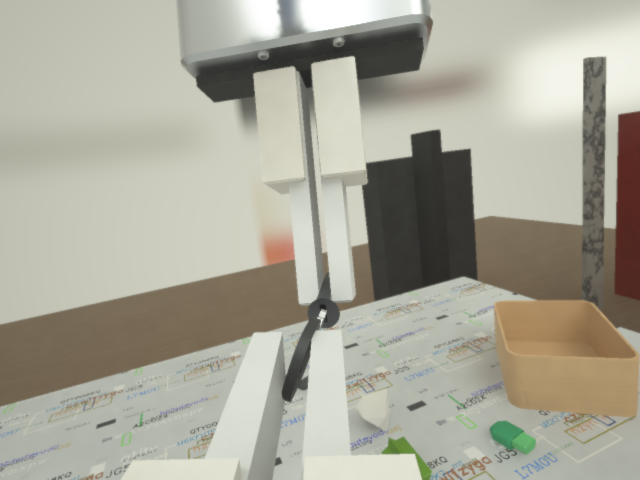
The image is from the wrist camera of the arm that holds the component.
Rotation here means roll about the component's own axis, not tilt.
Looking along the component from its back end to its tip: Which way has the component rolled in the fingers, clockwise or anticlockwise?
Clockwise
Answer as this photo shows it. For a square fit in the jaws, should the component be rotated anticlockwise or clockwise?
Anticlockwise
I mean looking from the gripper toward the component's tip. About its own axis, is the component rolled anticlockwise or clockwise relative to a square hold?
Clockwise
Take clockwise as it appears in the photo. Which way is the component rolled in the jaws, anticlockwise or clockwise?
Clockwise
